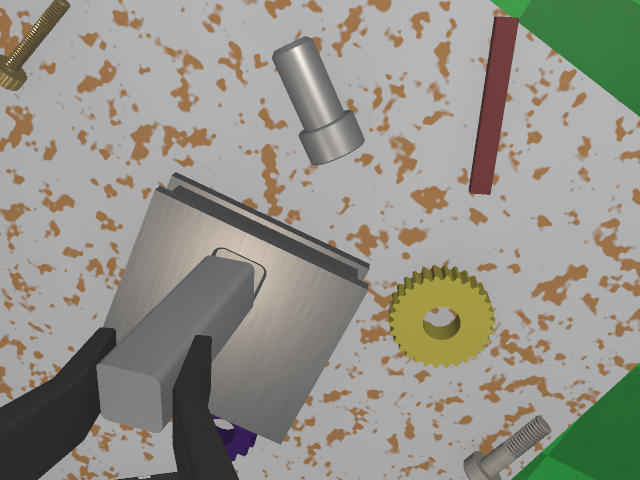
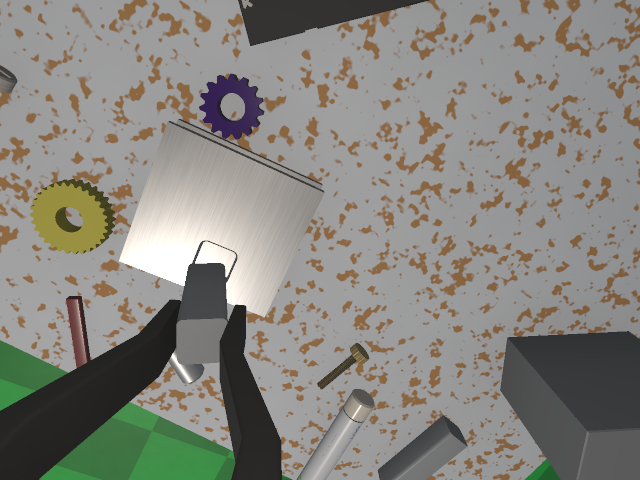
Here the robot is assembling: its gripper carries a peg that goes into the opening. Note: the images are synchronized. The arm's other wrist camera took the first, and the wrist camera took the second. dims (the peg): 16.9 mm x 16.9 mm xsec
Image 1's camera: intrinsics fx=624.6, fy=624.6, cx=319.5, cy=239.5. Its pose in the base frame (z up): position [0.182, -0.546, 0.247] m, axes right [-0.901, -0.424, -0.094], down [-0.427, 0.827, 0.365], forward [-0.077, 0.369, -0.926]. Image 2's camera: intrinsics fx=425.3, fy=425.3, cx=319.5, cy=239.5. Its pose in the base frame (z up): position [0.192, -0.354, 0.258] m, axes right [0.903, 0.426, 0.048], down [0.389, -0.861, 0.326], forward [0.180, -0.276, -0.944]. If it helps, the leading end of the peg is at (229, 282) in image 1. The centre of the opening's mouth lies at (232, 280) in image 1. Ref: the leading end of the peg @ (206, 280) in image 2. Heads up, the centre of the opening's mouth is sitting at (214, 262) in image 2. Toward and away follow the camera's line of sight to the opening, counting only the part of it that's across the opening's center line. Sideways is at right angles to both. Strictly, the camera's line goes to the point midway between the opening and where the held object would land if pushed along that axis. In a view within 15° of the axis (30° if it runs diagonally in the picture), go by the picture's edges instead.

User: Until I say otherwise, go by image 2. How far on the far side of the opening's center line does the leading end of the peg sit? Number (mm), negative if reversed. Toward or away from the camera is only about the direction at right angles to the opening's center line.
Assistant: 4.7
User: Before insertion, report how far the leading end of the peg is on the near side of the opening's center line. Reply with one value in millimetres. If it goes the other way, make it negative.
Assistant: -4.7
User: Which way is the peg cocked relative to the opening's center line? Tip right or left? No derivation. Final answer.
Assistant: Left
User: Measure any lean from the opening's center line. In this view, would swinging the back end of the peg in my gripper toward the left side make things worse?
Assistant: No
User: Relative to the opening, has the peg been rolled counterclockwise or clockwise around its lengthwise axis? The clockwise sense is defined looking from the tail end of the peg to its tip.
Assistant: Counterclockwise
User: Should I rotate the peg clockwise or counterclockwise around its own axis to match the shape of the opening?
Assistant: Clockwise
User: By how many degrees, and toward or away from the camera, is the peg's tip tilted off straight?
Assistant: 8 degrees, away from the camera.
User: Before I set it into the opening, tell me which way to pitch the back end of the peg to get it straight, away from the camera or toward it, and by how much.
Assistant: Away from the camera by 8°
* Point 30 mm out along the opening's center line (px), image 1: (209, 323)
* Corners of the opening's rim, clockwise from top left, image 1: (217, 247), (266, 269), (246, 311), (199, 289)
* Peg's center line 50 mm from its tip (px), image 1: (149, 375)
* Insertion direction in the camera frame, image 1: [0.09, -0.37, 0.93]
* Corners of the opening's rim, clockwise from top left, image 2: (203, 240), (237, 254), (224, 284), (190, 271)
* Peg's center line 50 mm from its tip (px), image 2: (203, 329)
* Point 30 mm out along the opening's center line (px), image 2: (200, 289)
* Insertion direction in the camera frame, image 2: [-0.05, -0.33, 0.94]
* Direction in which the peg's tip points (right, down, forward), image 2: [-0.23, -0.27, 0.94]
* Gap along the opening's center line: 11.0 mm
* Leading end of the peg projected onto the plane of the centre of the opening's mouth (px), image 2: (211, 271)
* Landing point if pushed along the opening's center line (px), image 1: (236, 268)
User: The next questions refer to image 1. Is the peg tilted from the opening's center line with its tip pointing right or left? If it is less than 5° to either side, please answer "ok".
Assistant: Right
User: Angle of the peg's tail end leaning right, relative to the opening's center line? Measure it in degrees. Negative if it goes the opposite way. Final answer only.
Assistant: -8
